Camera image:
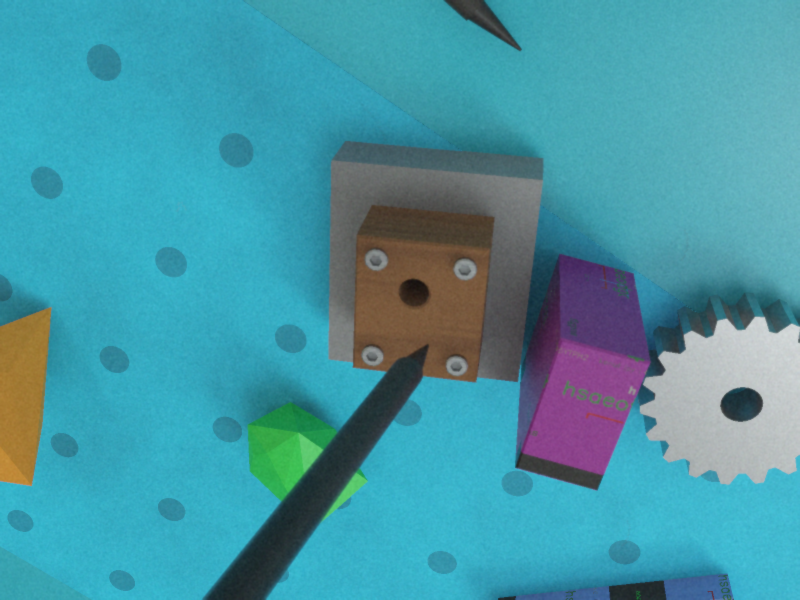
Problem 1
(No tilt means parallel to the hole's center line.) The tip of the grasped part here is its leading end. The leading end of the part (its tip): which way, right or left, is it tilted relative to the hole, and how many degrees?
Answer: Right, 10.7°
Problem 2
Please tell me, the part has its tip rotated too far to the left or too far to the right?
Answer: Too far to the right.
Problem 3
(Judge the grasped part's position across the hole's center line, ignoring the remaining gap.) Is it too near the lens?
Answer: No
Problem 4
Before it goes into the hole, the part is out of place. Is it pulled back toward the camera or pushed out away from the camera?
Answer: Pushed out
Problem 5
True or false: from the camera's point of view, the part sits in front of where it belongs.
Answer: False
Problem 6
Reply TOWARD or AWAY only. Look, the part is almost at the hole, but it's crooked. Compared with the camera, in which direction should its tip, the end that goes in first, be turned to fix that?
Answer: TOWARD
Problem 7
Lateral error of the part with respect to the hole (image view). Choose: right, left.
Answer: Right
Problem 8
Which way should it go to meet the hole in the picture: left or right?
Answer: Left
